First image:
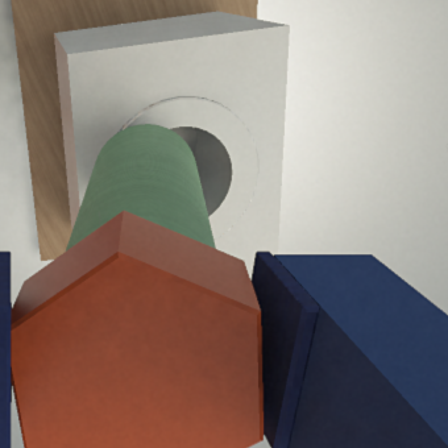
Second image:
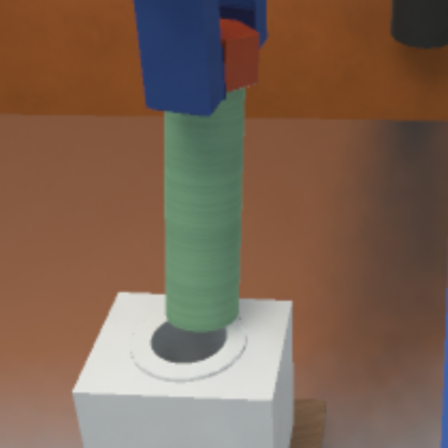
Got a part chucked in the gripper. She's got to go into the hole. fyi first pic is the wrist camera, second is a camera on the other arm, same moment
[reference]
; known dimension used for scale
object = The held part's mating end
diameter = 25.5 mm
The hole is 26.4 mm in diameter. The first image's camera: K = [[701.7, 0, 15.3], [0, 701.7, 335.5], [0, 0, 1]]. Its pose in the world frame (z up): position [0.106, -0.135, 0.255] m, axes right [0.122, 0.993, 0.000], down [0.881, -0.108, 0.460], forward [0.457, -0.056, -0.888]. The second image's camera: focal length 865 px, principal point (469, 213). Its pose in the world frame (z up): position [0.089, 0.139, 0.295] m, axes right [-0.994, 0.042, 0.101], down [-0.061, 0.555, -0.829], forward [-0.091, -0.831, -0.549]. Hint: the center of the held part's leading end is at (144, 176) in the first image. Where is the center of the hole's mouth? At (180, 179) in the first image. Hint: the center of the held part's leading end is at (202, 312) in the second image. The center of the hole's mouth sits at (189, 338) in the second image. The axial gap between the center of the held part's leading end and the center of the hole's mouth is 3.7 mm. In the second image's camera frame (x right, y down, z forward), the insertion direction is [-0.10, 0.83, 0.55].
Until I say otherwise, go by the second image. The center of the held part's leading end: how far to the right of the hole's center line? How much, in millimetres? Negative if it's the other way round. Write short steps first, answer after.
Tip at (202, 312), hole at (189, 338)
Gap along the axis ≈ 3.7 mm
Pushed straight in, it lands at (203, 320)
Its miss has a component of 15.5 px to the right
Scale that way ≈ 2.89 px/mm
Offset = 15.5 / 2.89 = 5.4 mm
Final answer: 5.4
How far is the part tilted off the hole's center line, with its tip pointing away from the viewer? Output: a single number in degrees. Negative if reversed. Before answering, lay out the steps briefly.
If it were straight, the part would be seen about 50° from end-on
It's seen about 59° from end-on
Its back end leans 59 - 50 = 9° away from the viewer, so its tip points toward the viewer
Final answer: -9
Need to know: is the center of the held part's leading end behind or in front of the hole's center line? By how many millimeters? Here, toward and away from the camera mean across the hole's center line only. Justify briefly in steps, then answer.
The second image: tip at (202, 312), hole at (189, 338)
The first image: tip at (144, 176), hole at (180, 179)
Let g be the gap along the axis, d the offset away from the second image's camera, and s the offset to the right in the second image
s ≈ 5.4 mm
In the second image it looks 8.4 mm out along the axis: 0.75 g + 0.66 d - 0.01 s = 8.4
In the first image it looks -6.3 mm across the axis (right is positive): -0.94 d + 0.33 s = -6.3
Solving: g = 3.7 mm, d = 8.6 mm
Final answer: 8.6 mm behind
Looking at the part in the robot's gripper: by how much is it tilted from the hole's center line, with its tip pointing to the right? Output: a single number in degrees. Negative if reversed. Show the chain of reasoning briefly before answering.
Tip at (202, 312)
50 mm back along its center line: (203, 187)
If it were straight, that would be at (192, 198)
The difference has a component of 12.8 px to the right
At about 3.09 px/mm, that's 12.8 / 3.09 = 4.1 mm
Its back end leans asin(4.1 / 50) = 5° that way, so its tip points to the left
Final answer: -5
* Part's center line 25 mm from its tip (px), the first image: (142, 203)
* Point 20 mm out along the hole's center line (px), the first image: (198, 201)
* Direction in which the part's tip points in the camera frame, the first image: [0.17, -0.44, 0.88]
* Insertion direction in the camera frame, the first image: [0.00, -0.46, 0.89]
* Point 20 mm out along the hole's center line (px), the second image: (184, 294)
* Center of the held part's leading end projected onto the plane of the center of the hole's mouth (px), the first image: (141, 172)
